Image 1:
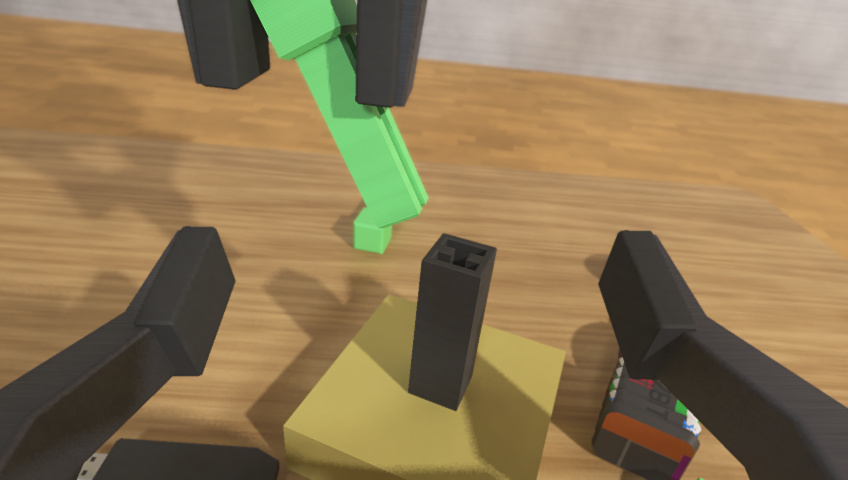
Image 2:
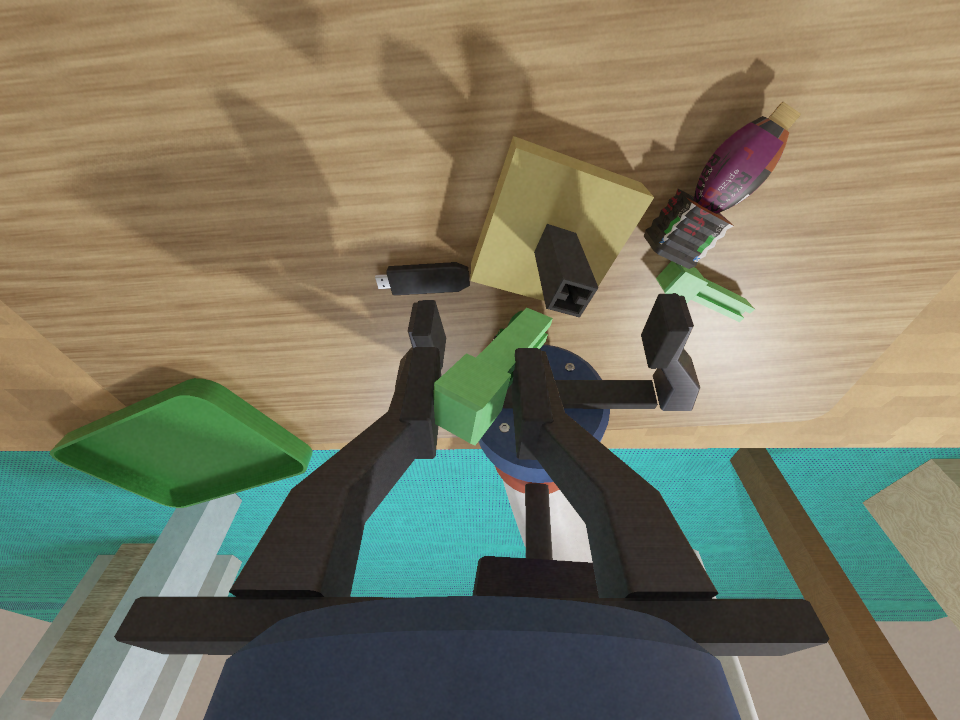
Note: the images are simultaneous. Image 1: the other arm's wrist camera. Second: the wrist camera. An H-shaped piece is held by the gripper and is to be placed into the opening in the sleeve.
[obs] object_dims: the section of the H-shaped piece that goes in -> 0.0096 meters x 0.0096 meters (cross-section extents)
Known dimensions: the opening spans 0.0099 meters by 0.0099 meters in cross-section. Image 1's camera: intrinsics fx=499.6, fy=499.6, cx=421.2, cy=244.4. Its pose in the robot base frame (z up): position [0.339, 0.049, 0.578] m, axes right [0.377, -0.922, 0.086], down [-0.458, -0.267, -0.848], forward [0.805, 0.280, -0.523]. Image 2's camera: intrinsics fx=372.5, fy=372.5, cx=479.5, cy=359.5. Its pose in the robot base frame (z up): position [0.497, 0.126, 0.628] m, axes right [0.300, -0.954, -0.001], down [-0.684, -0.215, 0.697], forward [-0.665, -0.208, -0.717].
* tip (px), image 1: (404, 215)
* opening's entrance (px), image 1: (460, 252)
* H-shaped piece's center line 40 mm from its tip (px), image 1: (318, 28)
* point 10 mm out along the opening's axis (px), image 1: (466, 214)
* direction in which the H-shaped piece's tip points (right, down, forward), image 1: [0.40, 0.86, 0.31]
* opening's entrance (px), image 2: (571, 299)
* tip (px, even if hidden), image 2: (537, 323)
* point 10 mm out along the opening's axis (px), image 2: (577, 316)
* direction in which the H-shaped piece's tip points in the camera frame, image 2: [0.49, -0.49, 0.72]
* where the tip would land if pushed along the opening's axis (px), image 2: (534, 306)
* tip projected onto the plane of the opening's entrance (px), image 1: (401, 253)

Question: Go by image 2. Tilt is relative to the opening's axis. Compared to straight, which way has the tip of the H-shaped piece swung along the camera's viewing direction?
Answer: Away from the camera

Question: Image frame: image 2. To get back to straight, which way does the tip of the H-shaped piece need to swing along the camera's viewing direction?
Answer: Toward the camera

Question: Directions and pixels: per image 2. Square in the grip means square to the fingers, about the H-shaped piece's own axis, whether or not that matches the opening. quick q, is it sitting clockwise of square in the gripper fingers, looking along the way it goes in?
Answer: yes

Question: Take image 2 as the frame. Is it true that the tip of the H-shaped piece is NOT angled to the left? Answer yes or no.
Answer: yes

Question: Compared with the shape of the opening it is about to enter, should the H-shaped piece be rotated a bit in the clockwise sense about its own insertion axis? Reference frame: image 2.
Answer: Yes

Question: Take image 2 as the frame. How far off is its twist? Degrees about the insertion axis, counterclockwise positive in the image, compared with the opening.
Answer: +11
